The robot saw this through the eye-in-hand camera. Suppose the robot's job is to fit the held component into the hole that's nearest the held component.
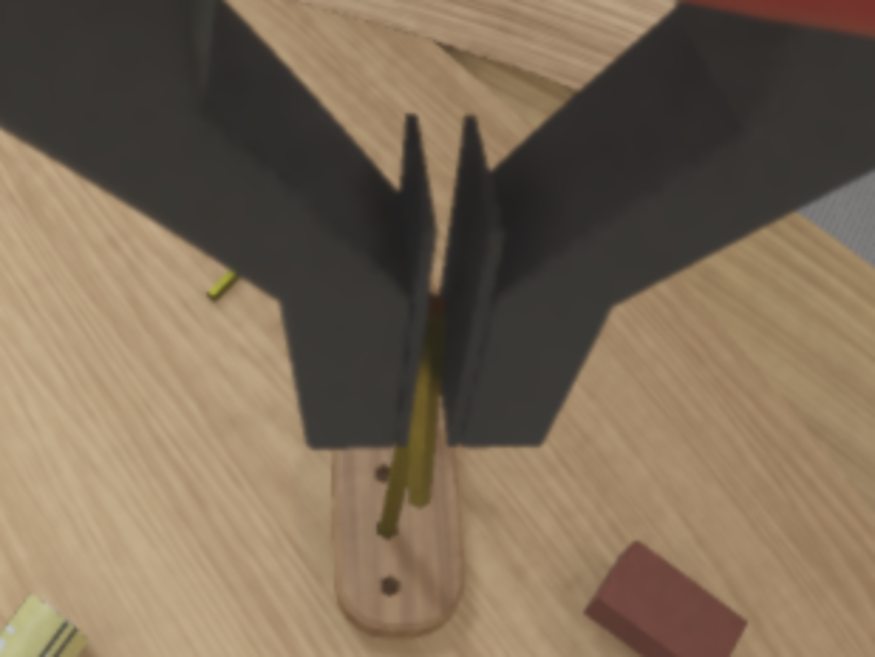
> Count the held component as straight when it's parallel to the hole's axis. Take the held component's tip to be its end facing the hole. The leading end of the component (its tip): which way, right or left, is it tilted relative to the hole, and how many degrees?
Right, 5°

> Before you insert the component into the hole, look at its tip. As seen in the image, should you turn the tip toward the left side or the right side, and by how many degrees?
The left side, 5 degrees

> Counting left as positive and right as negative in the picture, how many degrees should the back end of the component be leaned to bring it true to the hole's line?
-5°
